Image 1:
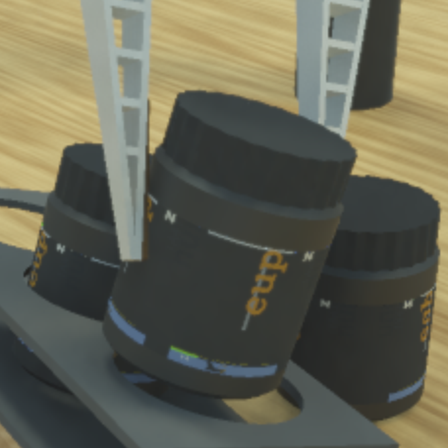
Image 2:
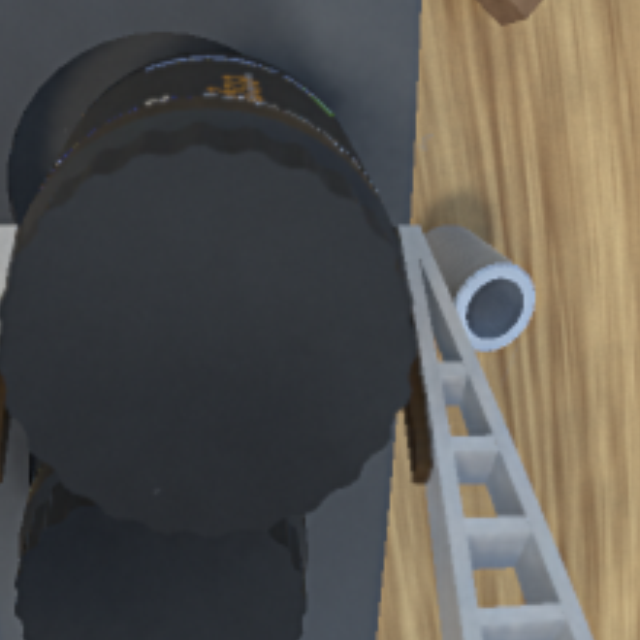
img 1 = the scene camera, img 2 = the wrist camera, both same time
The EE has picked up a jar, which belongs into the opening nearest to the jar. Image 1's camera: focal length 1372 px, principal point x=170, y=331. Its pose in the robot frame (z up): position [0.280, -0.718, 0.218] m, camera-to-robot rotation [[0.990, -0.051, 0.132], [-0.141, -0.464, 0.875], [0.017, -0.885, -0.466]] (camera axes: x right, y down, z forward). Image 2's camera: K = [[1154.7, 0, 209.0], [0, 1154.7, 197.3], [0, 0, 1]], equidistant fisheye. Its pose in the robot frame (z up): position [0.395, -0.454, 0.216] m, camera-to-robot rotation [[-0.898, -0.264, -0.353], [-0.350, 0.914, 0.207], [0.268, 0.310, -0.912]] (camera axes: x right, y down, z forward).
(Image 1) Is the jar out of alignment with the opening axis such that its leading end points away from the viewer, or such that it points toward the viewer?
away
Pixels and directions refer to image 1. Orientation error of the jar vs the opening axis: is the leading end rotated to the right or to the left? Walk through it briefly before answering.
Leading end at x=190, y=356
50 mm back along its center line: x=250, y=175
If it were straight, that would be at x=242, y=170
The difference has a component of 8.7 px to the right
At about 4.13 px/mm, that's 8.7 / 4.13 = 2.1 mm
Its tail end leans asin(2.1 / 50) = 2° that way, so its leading end points to the left
Final answer: left
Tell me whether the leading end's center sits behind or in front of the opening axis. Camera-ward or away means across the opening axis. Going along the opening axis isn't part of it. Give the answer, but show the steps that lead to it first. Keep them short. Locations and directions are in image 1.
Image 1: leading end at x=190, y=356, opening at x=208, y=378
Image 2: leading end at x=208, y=199, opening at x=162, y=186
Let g be the gap along the axis, d the offset away from image 1's camera, and s the offset to the right in image 1
s ≈ -6.1 mm
In image 1 it looks 4.0 mm out along the axis: 0.94 g + 0.35 d = 4.0
In image 2 it looks 1.1 mm out along the axis: 0.32 g + 0.82 d - 0.47 s = 1.1
Solving: g = 5.9 mm, d = -4.5 mm
Final answer: in front
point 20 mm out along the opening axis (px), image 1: x=229, y=307
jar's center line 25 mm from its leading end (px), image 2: x=207, y=247
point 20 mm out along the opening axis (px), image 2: x=157, y=229
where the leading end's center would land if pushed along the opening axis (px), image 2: x=208, y=187
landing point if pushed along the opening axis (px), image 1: x=184, y=377
